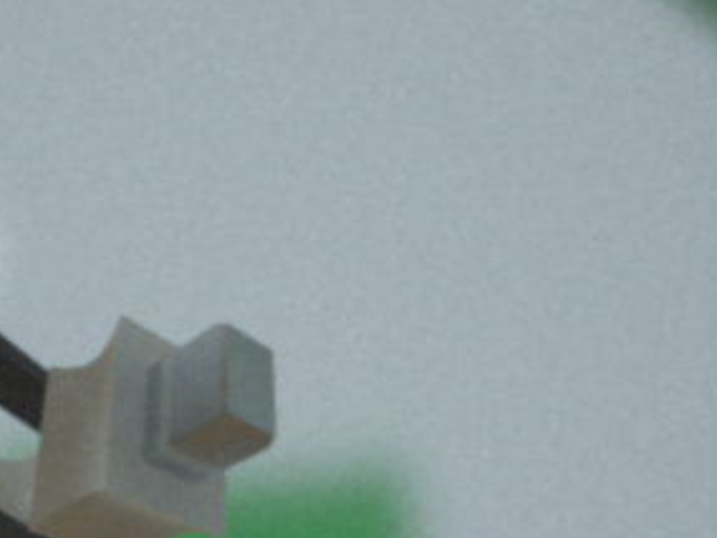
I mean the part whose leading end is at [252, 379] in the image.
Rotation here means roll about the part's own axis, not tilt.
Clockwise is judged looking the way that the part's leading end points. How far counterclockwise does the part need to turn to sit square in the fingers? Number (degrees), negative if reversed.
10
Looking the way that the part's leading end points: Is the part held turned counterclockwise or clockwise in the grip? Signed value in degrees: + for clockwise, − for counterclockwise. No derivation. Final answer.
10
